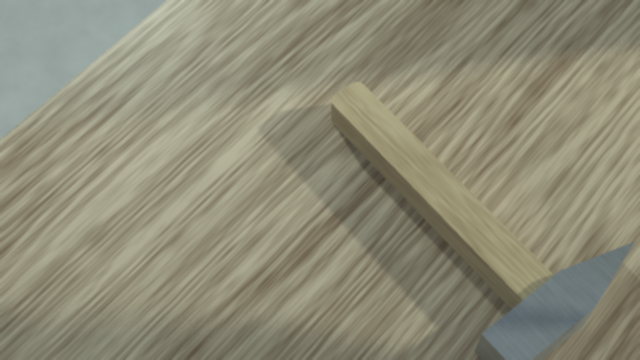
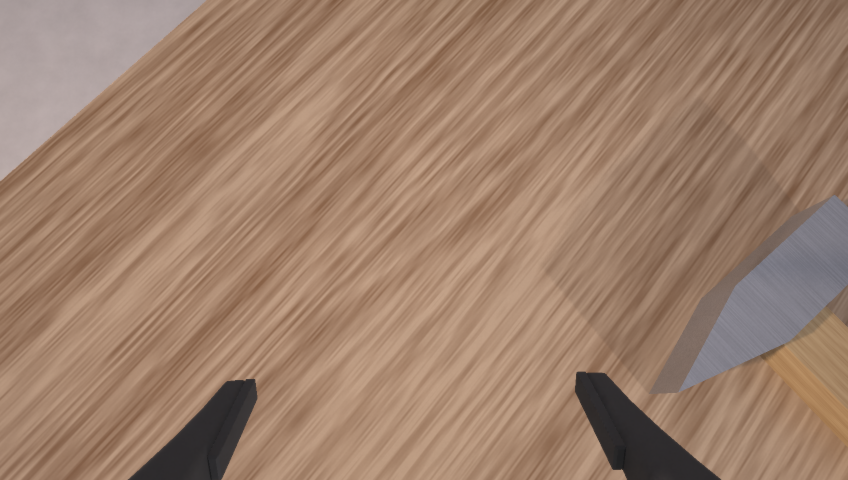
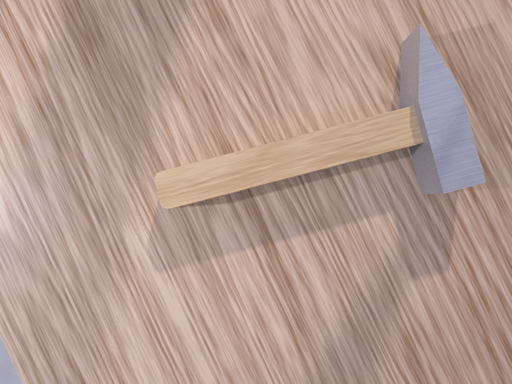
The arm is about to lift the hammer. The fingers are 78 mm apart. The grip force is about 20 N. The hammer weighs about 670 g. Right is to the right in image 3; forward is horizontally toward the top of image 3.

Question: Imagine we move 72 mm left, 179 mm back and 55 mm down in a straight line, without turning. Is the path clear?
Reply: Yes
